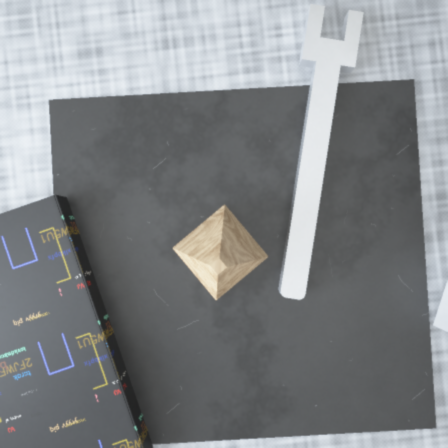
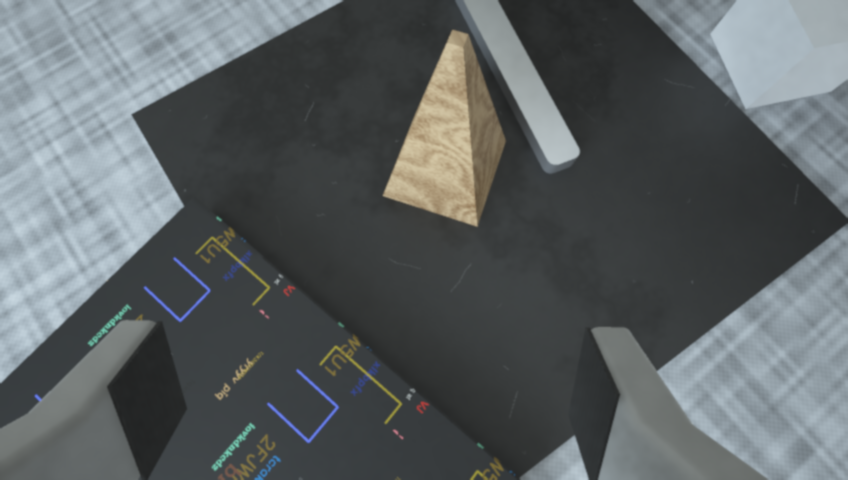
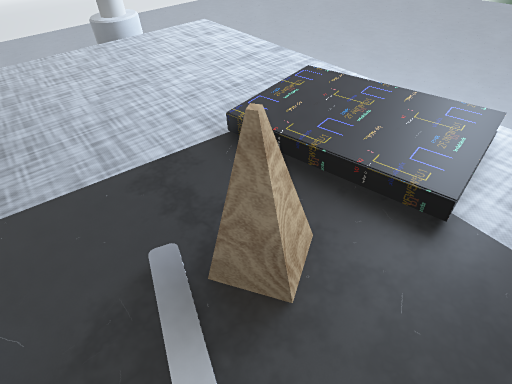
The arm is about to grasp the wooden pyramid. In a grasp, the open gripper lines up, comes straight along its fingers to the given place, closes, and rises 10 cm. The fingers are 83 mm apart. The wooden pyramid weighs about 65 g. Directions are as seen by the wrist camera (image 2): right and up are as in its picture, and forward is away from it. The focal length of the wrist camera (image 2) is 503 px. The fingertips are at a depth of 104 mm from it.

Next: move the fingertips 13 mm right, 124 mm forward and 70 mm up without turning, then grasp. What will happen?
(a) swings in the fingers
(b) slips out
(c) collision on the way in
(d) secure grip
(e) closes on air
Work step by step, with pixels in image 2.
Open fingertips: [339, 143] and [522, 145]
Their height above the table: 44 mm
Way in: clear.
The fingers overlap it by 19 mm from their tips.
Width at the pads: 34 mm
Once gripped, the pads press on it about 25° from head-on.
Weight: about 65 g
Center of mass: [447, 142]
The pads can hold that.
Answer: d

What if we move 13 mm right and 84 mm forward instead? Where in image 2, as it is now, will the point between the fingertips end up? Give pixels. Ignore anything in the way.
[431, 312]

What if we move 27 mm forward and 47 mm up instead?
[385, 162]
